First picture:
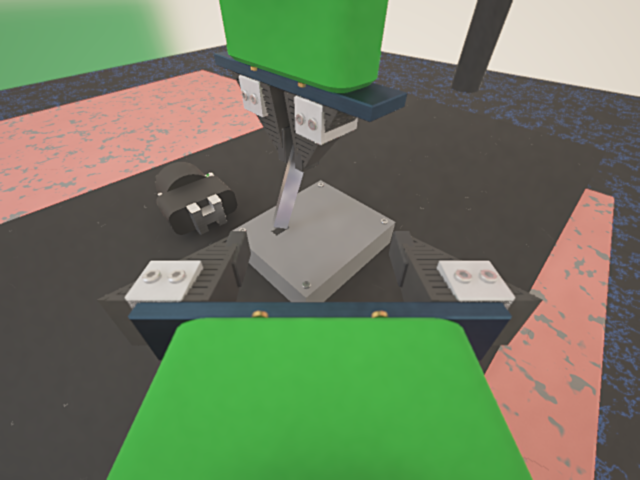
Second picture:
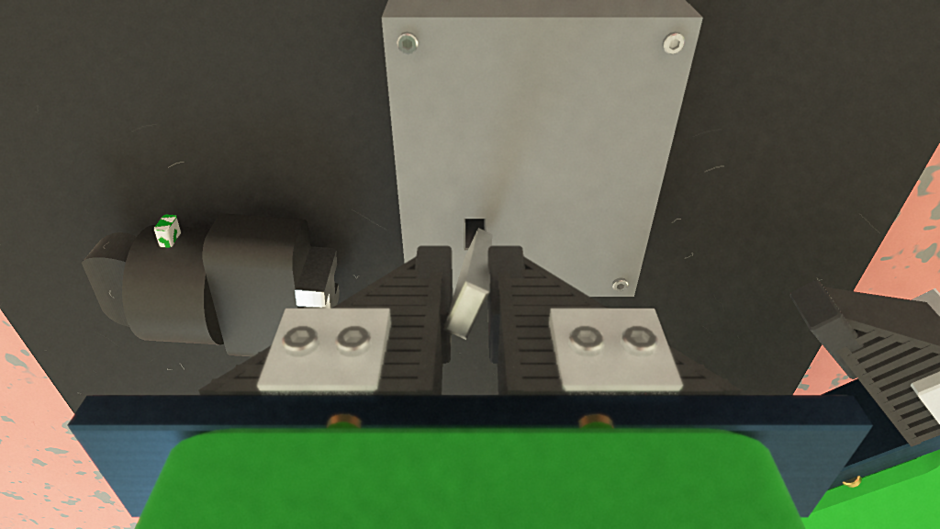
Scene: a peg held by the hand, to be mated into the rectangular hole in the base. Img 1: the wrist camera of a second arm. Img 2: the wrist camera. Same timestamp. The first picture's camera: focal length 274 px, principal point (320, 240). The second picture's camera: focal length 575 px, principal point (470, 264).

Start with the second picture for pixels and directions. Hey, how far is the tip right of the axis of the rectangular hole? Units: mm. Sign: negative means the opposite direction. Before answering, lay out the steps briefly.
Tip at (478, 245), rectangular hole at (475, 234)
Gap along the axis ≈ 3.5 mm
Pushed straight in, it lands at (478, 238)
Its miss has a component of 3.3 px right
Scale that way ≈ 3.43 px/mm
Offset = 3.3 / 3.43 = 1.0 mm
Final answer: +1.0
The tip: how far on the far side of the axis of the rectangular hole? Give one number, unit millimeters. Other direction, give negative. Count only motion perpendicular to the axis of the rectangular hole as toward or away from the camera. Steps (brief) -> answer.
The second picture: tip at (478, 245), rectangular hole at (475, 234)
The first picture: tip at (279, 227), rectangular hole at (280, 229)
Let g be the gap along the axis, d the offset away from the second picture's camera, and s the offset to the right in the second picture
s ≈ 1.0 mm
In the second picture it looks 3.2 mm out along the axis: 0.6 g + 0.8 d = 3.2
In the first picture it looks 1.5 mm out along the axis: 0.73 g - 0.4 d - 0.55 s = 1.5
Solving: g = 3.5 mm, d = 1.3 mm
Final answer: +1.3
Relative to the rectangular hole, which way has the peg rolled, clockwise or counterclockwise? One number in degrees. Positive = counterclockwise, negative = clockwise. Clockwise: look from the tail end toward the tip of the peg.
-24
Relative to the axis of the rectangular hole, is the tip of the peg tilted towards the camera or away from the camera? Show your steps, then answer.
If it were straight, the peg would be seen about 38° from end-on
It's seen about 10° from end-on
Its tail end leans 38 - 10 = 28° towards the camera, so its tip points away from the camera
Final answer: Away
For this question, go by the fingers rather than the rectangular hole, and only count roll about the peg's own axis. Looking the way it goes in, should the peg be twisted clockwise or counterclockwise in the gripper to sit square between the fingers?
It should be twisted counterclockwise in the gripper.
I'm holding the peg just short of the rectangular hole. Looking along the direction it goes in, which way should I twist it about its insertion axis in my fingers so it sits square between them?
Counterclockwise
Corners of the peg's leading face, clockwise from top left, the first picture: (272, 225), (284, 226), (285, 228), (273, 227)
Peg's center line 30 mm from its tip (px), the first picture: (291, 183)
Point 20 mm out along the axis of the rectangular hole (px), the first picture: (277, 205)
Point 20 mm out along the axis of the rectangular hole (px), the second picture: (475, 279)
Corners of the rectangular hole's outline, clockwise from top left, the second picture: (465, 219), (485, 219), (484, 249), (465, 249)
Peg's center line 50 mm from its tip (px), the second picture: (470, 286)
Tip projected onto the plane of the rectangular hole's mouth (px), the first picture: (279, 230)
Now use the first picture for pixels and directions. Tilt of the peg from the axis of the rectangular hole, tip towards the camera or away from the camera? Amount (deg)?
Towards, 19°
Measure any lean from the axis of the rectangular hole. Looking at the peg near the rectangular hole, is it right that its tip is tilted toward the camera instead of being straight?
Yes
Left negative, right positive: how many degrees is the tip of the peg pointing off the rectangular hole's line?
-21°
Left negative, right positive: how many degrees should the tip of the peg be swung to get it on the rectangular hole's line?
21°
